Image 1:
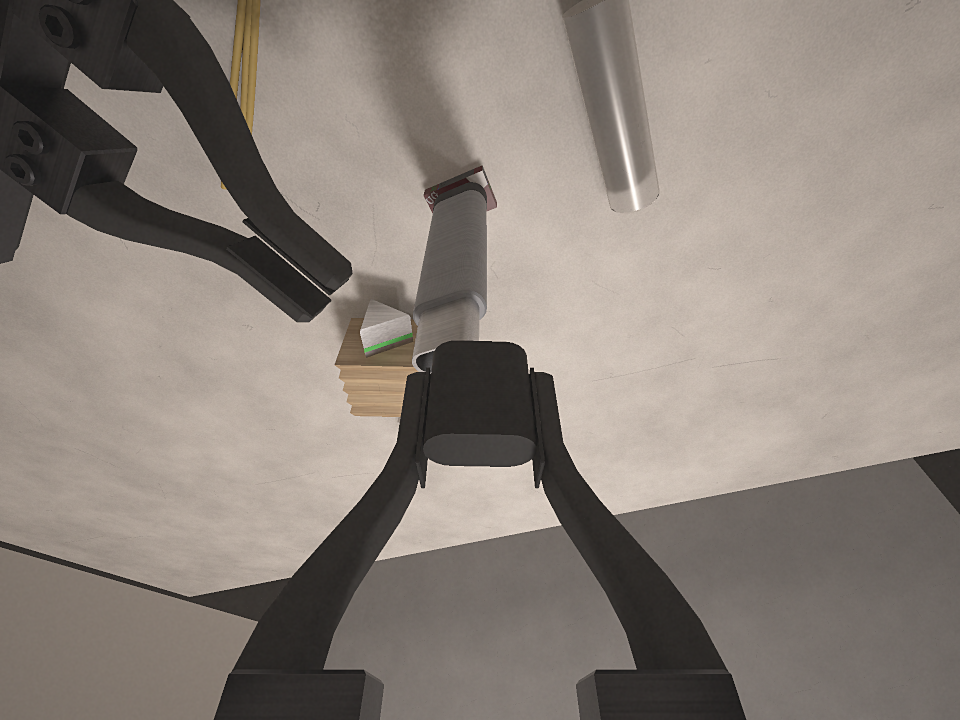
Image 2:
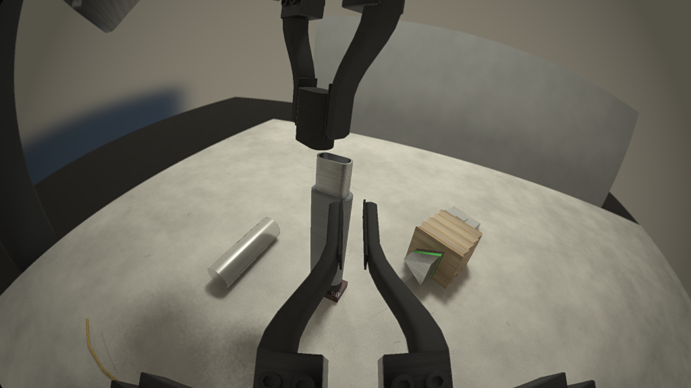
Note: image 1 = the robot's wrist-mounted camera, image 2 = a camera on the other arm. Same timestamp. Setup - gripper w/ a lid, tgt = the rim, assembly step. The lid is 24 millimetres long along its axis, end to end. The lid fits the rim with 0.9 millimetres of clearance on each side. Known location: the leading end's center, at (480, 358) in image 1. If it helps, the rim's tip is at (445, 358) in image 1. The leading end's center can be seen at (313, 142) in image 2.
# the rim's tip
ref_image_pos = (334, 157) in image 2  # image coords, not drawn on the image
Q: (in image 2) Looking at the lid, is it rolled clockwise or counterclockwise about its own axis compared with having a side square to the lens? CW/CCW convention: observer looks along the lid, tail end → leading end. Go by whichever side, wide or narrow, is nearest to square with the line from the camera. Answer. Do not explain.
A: Counterclockwise
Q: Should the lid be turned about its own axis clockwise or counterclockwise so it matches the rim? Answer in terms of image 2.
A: Counterclockwise
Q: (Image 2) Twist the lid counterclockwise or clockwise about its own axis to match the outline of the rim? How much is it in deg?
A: 25 deg counterclockwise
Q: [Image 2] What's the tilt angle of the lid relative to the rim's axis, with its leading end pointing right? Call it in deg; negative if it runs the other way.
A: -1
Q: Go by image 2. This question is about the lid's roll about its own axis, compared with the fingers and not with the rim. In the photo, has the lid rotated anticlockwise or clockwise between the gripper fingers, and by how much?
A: It has rotated 2° clockwise between the fingers.
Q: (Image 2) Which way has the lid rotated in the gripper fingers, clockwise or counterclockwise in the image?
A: Clockwise
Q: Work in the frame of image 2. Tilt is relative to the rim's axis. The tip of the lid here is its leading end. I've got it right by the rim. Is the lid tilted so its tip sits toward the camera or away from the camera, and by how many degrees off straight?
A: Tip toward the camera, 2°
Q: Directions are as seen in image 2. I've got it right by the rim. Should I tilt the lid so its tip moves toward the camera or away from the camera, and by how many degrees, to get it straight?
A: Tip away from the camera, 2°
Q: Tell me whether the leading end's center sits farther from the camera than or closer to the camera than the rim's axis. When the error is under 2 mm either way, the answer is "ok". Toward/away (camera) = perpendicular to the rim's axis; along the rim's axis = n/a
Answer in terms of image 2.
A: Farther
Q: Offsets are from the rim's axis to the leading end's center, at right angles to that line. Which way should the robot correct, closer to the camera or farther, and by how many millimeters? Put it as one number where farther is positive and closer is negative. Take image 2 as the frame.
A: -3.2 mm
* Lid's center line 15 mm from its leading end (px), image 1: (480, 412)
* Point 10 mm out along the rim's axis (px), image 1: (441, 389)
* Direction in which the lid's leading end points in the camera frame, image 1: [0.00, -0.73, 0.68]
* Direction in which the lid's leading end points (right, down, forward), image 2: [-0.13, 0.86, 0.50]
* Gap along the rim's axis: 5.5 mm
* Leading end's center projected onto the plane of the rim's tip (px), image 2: (313, 153)
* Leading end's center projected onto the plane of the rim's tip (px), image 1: (480, 342)
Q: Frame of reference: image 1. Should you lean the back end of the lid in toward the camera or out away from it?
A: toward
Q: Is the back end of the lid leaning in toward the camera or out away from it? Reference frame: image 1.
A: away
